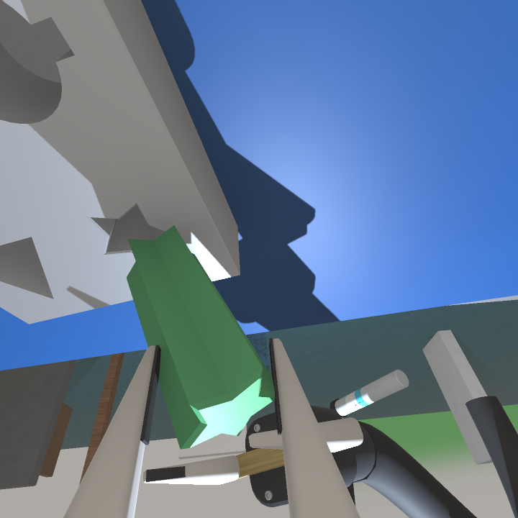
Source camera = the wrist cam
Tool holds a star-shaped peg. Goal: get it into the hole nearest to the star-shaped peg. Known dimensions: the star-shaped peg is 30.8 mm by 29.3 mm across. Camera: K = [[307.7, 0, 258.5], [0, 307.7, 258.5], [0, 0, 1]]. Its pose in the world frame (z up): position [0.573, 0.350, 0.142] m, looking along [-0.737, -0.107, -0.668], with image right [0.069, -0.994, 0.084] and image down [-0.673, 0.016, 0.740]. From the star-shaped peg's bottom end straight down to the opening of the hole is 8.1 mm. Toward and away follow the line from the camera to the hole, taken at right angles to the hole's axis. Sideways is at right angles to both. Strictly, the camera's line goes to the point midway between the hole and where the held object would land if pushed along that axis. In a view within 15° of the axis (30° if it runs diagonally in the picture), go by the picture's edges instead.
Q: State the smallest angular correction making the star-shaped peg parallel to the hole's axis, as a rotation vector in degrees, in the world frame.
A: [-23, -10, 0]
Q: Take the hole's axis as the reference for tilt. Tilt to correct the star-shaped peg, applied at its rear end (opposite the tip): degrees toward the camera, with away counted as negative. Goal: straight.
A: -18°
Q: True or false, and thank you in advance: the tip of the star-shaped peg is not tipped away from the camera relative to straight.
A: False
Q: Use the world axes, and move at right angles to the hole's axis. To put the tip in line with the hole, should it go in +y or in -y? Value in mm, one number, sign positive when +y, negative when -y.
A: 11.6
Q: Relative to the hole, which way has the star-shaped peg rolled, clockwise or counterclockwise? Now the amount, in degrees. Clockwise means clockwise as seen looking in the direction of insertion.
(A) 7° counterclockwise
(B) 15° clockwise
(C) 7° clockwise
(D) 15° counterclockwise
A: B
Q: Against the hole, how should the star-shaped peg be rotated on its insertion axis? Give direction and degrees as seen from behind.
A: Anticlockwise 15°
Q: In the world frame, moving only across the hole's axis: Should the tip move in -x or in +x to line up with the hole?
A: +x
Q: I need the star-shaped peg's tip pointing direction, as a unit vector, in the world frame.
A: [-0.18, 0.40, -0.90]
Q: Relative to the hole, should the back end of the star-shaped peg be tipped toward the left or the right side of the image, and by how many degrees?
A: Toward the left side, 18 degrees
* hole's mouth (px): x=132, y=236
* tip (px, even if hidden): x=158, y=255
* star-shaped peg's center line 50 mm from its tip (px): x=197, y=337
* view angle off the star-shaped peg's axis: 36°
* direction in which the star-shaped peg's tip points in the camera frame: [-0.48, -0.54, 0.69]
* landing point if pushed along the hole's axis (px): x=160, y=242
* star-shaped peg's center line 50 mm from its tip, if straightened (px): x=138, y=366
